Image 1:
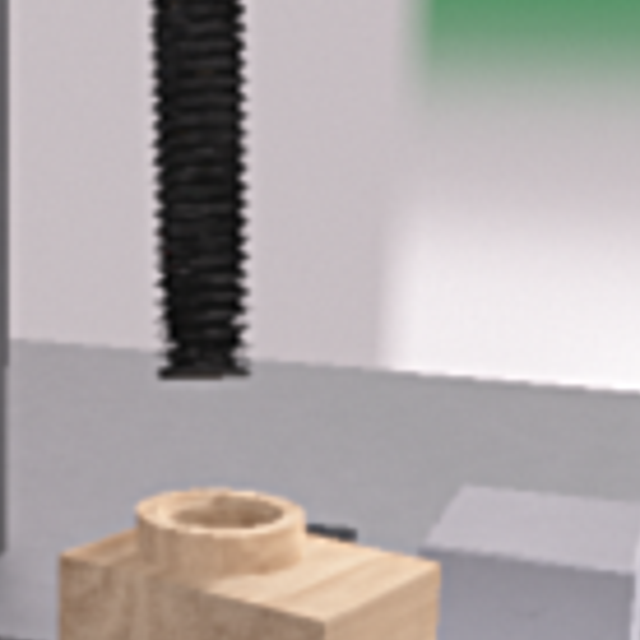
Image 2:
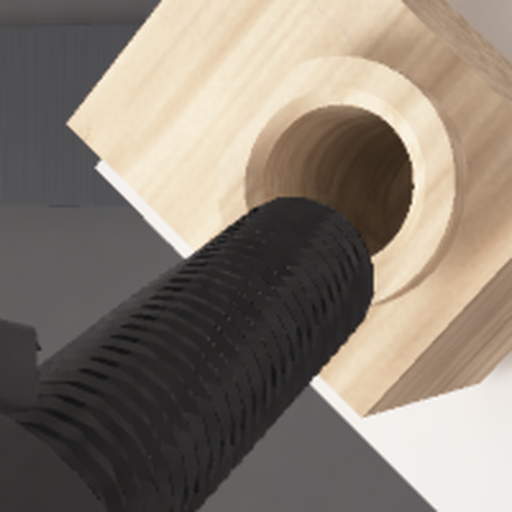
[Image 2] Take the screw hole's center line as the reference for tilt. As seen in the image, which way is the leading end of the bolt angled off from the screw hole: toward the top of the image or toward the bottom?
top
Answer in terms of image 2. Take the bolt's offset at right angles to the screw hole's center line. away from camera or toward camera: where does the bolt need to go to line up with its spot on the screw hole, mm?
away from camera, 3 mm
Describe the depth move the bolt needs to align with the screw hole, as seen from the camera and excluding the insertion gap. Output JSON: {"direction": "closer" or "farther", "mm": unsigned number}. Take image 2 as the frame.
{"direction": "farther", "mm": 3}
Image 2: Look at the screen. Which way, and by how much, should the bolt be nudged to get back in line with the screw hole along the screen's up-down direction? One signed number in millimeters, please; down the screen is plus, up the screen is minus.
-11 mm
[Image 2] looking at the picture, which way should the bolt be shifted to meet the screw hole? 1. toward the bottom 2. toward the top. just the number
2
